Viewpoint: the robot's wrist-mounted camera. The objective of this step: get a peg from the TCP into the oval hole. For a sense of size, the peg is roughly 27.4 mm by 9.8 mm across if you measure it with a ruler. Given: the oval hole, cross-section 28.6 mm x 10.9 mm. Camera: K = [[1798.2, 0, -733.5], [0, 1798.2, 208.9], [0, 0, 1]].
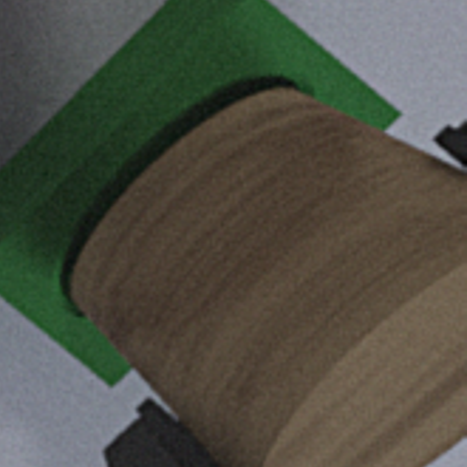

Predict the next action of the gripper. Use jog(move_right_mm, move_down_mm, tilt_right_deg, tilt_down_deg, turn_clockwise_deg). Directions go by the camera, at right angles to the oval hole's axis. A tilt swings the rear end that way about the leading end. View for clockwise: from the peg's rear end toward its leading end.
jog(0.2, 0.0, 2, 2, -1)
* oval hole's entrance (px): [181, 195]
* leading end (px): [186, 201]
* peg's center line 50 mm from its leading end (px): [417, 374]
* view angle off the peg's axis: 21°
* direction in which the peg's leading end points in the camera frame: [0.18, -0.24, 0.96]
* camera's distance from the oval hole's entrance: 19.3 cm
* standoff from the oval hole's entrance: 2 mm
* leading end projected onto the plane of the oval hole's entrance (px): [179, 196]
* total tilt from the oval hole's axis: 2°
